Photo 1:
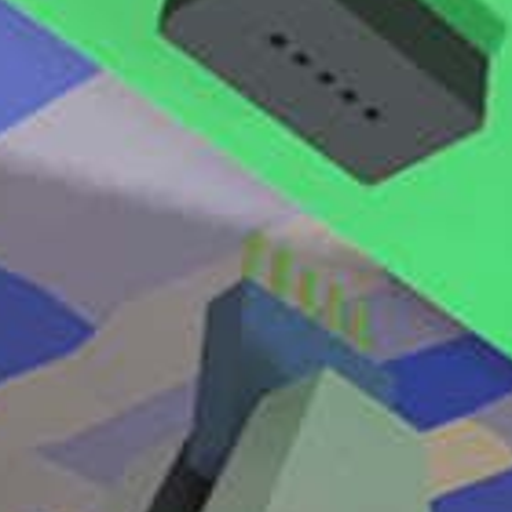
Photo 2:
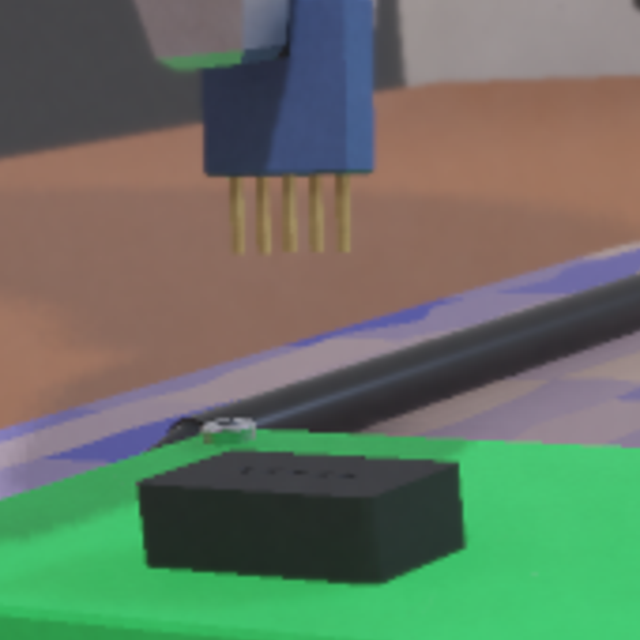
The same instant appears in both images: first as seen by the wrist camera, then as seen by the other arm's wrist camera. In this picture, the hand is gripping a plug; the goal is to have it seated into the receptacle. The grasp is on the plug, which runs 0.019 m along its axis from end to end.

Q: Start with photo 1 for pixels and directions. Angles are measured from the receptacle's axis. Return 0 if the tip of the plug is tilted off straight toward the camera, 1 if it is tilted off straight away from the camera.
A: 1
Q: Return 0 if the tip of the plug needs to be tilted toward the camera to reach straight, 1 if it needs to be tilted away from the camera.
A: 0
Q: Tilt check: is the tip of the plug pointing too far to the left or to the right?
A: left
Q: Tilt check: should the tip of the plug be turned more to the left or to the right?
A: right
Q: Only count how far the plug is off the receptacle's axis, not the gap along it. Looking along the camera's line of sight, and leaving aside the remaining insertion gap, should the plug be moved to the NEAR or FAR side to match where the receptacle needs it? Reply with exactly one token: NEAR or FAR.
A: NEAR
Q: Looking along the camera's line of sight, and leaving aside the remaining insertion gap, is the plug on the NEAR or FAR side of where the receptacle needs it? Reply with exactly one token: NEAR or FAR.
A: FAR
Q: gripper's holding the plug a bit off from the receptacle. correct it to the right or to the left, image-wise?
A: to the left
